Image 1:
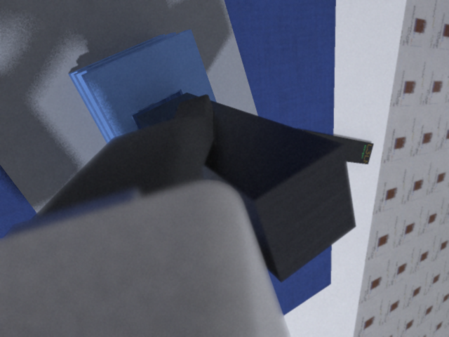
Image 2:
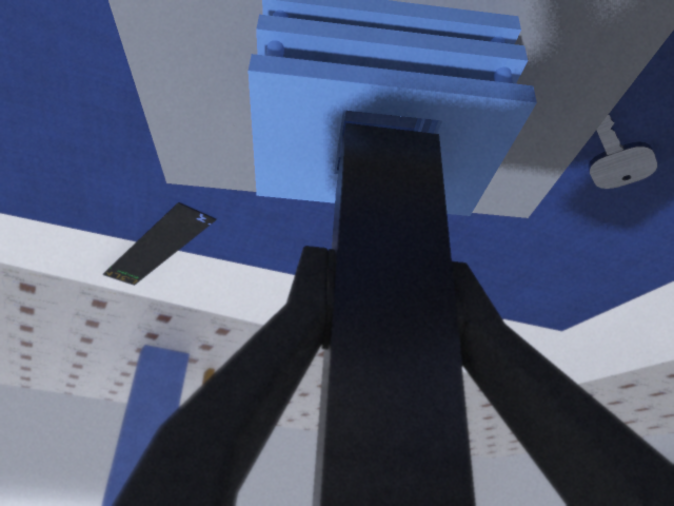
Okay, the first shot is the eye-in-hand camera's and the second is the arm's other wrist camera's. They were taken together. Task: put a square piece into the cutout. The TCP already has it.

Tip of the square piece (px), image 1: (172, 129)
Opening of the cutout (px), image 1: (168, 127)
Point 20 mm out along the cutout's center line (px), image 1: (186, 134)
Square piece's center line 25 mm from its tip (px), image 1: (193, 141)
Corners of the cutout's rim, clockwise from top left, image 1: (132, 115), (180, 91), (199, 138), (156, 163)
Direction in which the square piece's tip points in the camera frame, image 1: [-0.48, -0.31, 0.82]
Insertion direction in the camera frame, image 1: [-0.56, -0.25, 0.79]
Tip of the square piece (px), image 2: (384, 162)
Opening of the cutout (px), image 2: (384, 149)
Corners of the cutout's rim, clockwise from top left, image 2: (345, 112), (438, 122), (416, 180), (336, 172)
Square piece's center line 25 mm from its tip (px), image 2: (384, 225)
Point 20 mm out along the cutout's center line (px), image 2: (384, 200)
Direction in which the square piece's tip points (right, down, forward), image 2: [0.05, -0.81, 0.59]
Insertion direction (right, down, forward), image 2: [0.05, -0.87, 0.50]
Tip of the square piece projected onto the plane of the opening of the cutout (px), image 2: (384, 149)
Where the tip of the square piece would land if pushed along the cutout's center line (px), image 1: (168, 127)
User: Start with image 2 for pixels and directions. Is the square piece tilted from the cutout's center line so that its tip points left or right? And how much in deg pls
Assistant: 0.0°
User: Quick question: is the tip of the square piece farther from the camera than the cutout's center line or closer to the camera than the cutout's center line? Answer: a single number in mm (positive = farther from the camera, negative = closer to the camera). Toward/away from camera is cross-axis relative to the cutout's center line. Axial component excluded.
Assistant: 0.0
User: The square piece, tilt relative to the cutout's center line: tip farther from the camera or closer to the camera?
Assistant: Farther
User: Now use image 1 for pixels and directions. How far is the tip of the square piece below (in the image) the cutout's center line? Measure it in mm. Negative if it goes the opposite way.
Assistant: 0.0
